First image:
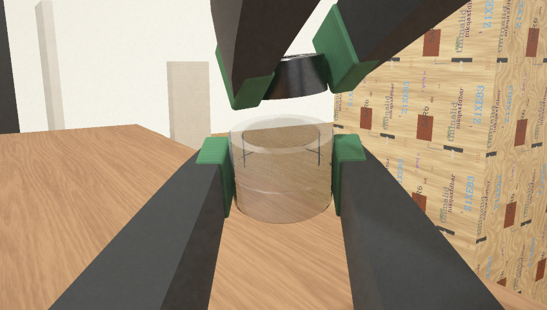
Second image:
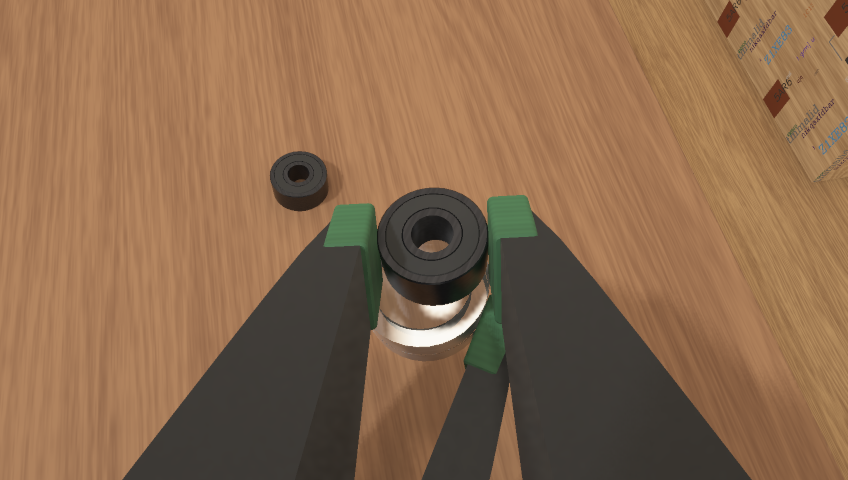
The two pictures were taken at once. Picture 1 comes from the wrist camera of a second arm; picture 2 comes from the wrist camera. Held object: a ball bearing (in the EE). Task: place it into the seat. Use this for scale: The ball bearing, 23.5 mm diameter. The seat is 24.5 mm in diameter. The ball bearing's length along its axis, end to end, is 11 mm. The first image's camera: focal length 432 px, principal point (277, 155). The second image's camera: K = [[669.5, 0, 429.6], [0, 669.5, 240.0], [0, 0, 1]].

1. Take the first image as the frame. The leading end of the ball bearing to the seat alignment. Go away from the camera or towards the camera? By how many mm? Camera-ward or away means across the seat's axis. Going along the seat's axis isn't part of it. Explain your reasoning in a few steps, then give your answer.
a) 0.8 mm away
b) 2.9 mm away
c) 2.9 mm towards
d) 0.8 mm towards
The first image: leading end at (289, 93), seat at (280, 131)
The second image: leading end at (435, 257), seat at (420, 277)
Let g be the gap along the axis, d the offset away from the first image's camera, and s the offset to the right in the first image
s ≈ 3.1 mm
In the first image it looks 11.8 mm out along the axis: 0.93 g + 0.37 d = 11.8
In the second image it looks 3.7 mm out along the axis: 0.27 g + 0.79 d - 0.55 s = 3.7
Solving: g = 11.5 mm, d = 2.9 mm
Answer: c

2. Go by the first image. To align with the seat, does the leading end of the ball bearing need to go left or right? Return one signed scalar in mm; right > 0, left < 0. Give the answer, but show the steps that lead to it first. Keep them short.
Leading end at (289, 93), seat at (280, 131)
Gap along the axis ≈ 11.6 mm
Pushed straight in, it lands at (290, 128)
Its miss has a component of 9.7 px right
Scale that way ≈ 3.16 px/mm
Offset = 9.7 / 3.16 = 3.1 mm
Answer: -3.1

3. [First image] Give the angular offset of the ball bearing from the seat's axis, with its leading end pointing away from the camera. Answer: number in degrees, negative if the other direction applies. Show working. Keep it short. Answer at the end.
If it were straight, the ball bearing would be seen about 73° from end-on
It's seen about 83° from end-on
Its rear end leans 83 - 73 = 10° away from the camera, so its leading end points towards the camera
Answer: -10
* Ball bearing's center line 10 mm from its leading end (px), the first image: (286, 59)
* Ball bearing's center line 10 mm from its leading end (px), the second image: (432, 235)
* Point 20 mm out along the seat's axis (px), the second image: (415, 252)
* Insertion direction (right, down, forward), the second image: [0.05, 0.32, 0.95]
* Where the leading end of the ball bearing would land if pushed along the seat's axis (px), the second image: (437, 271)

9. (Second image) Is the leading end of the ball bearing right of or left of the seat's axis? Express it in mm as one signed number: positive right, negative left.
4.1
